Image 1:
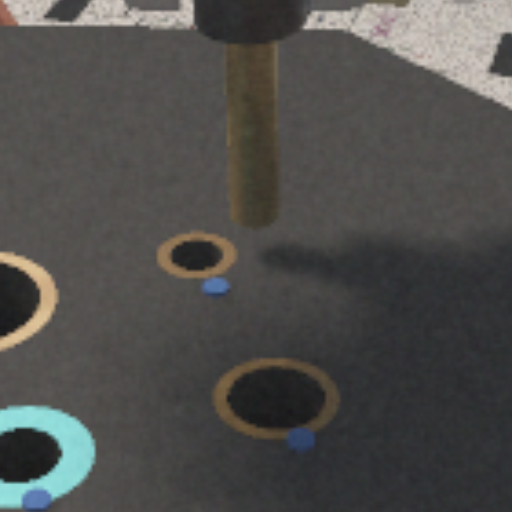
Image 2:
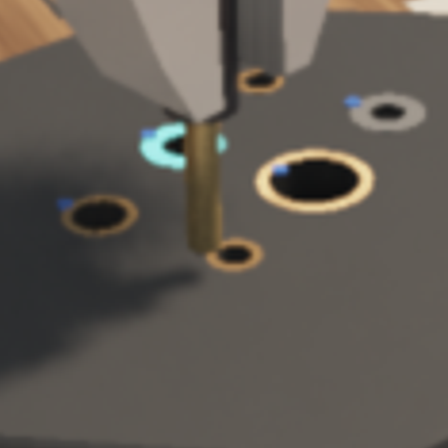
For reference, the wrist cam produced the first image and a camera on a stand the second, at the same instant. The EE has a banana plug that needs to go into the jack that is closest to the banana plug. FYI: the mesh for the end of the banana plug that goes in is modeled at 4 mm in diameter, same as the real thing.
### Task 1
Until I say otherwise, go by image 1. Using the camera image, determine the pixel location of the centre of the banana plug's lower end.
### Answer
(255, 219)

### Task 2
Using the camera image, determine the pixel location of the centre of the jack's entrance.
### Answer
(196, 255)

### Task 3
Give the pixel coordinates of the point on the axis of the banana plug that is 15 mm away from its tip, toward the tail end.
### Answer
(251, 54)

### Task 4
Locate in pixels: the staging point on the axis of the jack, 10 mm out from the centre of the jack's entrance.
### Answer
(193, 150)

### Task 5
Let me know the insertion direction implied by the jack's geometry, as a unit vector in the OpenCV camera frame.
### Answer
[0.04, 0.82, 0.58]

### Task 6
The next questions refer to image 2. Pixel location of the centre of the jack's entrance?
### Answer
(234, 255)

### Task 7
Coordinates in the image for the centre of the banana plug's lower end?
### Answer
(204, 248)

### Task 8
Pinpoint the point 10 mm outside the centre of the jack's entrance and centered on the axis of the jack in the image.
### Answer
(232, 179)

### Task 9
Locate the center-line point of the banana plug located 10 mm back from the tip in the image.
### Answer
(202, 171)

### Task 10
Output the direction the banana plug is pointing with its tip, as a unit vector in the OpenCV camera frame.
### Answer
[0.06, 0.78, 0.63]

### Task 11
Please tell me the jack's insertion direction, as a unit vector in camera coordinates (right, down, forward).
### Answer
[0.07, 0.77, 0.63]

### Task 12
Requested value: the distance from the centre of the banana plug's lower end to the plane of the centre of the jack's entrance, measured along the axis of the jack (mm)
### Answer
3.1 mm

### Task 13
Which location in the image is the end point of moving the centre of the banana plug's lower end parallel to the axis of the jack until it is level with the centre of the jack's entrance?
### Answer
(205, 272)

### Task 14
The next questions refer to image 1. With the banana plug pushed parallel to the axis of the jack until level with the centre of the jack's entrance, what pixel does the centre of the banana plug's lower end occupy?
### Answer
(255, 251)

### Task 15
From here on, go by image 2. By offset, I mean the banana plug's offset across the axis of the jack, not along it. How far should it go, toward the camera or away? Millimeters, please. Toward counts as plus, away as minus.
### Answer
-3.4 mm

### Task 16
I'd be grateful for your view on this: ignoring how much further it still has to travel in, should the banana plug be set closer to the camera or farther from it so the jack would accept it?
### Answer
farther

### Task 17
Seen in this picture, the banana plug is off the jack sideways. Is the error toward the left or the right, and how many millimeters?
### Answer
Toward the left, 3.4 mm
